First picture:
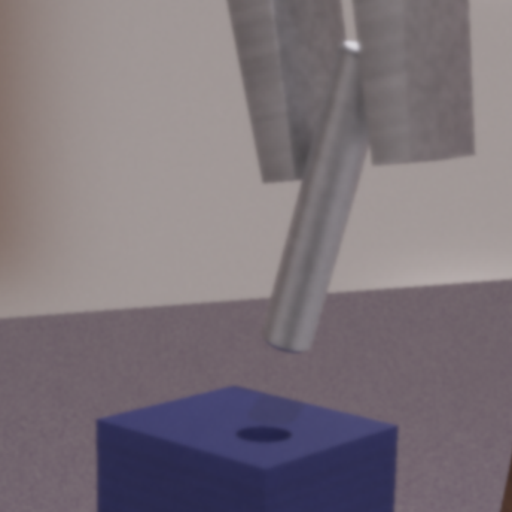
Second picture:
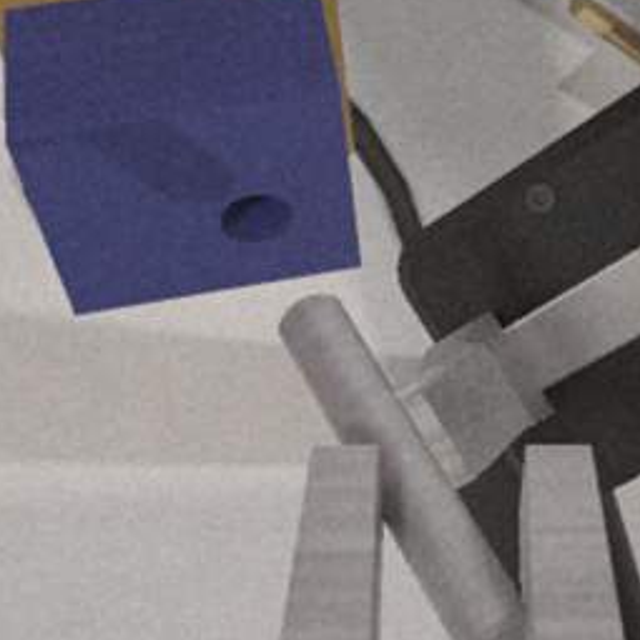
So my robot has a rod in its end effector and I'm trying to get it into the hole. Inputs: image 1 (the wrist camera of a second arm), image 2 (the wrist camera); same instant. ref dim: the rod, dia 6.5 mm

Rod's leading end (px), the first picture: x=285, y=343
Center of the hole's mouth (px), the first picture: x=263, y=434
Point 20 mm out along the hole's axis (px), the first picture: x=267, y=279
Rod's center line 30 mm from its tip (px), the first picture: x=350, y=109
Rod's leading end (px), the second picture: x=307, y=314
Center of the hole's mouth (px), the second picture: x=256, y=219
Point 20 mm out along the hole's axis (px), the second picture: x=281, y=387
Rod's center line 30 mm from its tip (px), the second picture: x=459, y=573
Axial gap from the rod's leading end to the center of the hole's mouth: 12.4 mm
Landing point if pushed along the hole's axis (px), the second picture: x=290, y=214
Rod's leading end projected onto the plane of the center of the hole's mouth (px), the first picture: x=283, y=439
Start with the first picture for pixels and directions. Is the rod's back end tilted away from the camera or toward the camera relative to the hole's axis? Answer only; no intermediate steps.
Toward
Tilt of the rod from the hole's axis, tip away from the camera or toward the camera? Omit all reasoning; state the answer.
Away
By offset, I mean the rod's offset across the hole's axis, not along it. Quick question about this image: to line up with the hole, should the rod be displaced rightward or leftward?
It should be displaced leftward.
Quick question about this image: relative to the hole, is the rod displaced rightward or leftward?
It's displaced rightward.
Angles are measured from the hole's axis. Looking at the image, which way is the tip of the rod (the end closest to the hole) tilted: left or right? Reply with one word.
left
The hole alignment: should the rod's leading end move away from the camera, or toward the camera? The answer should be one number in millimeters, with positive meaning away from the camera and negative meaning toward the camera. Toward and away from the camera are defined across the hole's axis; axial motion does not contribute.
2.3
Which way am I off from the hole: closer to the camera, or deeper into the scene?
Closer to the camera.
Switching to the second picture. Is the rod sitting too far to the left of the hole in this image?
No
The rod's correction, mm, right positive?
-3.4 mm
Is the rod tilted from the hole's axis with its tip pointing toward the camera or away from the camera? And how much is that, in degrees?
Away, 1°
